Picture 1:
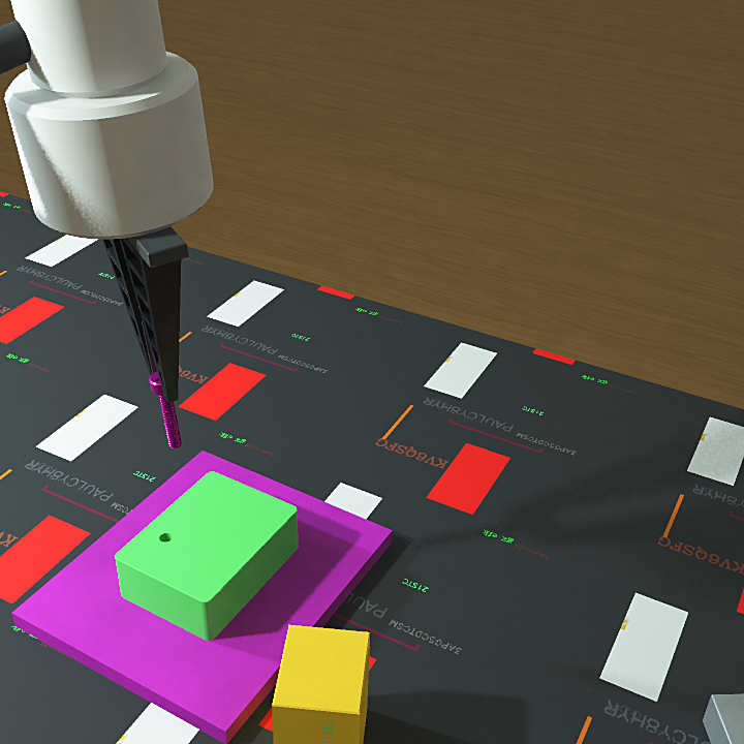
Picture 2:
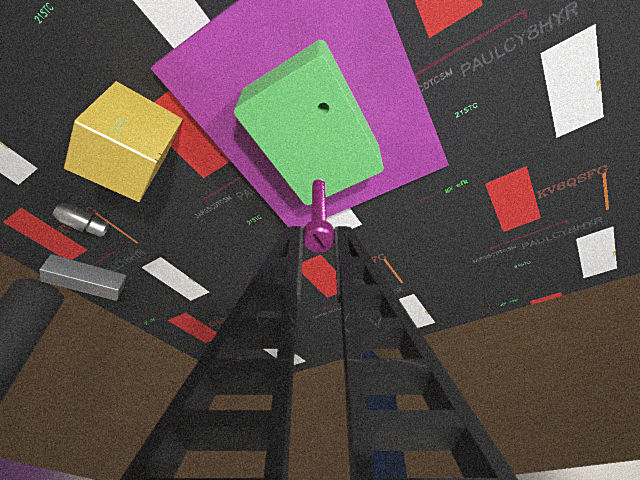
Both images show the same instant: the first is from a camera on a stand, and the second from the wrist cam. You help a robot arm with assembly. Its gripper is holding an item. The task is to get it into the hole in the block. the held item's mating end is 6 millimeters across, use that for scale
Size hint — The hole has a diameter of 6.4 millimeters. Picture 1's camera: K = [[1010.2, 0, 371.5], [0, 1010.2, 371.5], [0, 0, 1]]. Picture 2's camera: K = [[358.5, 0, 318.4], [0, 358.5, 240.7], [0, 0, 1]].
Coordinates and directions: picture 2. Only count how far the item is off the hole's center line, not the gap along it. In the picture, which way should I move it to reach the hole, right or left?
right
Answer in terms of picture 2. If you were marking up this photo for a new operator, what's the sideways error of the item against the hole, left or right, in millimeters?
Left, 1.8 mm
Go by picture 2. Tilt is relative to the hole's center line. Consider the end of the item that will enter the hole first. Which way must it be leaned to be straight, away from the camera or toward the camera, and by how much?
Toward the camera, 4.3°
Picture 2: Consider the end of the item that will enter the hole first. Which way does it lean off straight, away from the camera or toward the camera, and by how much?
Away from the camera, 4.3°
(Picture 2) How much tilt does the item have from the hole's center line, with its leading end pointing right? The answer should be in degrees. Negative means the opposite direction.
-0.5
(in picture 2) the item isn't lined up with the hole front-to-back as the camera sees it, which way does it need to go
forward, toward the camera
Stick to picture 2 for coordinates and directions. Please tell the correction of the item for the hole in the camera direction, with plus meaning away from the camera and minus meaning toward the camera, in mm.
-9.1 mm
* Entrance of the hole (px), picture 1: [165, 537]
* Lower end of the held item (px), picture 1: [175, 444]
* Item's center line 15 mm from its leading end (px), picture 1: [170, 419]
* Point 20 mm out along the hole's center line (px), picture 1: [162, 507]
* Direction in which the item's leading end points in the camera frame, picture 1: [0.04, 0.81, 0.59]
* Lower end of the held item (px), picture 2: [318, 184]
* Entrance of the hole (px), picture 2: [323, 108]
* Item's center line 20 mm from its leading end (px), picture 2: [318, 210]
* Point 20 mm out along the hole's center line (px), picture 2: [323, 126]
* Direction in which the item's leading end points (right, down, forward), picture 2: [0.00, -0.65, 0.76]
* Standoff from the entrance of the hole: 55.9 mm
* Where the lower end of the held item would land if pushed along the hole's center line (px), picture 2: [319, 124]
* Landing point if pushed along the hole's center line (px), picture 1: [184, 533]
